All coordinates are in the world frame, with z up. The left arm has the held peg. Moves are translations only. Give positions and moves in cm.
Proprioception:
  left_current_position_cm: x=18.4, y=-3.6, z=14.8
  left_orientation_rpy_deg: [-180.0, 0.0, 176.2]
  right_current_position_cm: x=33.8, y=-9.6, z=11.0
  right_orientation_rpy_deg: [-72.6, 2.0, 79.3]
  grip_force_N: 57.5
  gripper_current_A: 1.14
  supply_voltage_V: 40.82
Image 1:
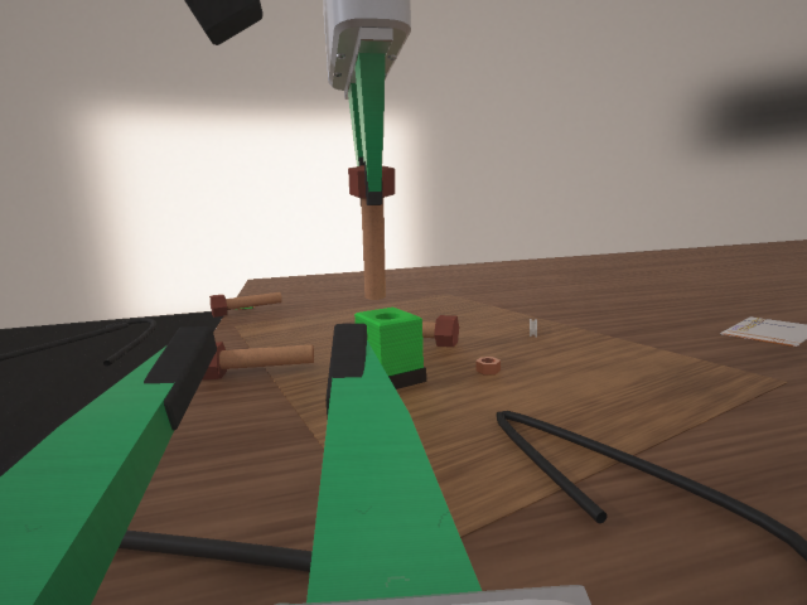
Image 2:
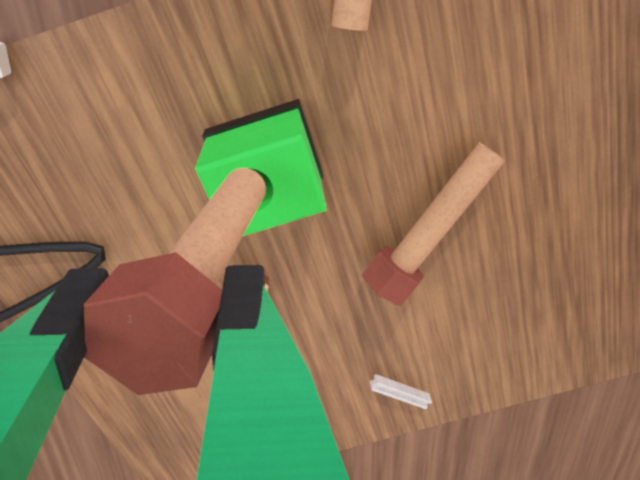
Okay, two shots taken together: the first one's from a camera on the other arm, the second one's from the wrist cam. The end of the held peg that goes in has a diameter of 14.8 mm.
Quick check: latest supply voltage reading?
40.82 V
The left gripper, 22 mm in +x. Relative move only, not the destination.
x=2.2, y=0.0, z=0.0
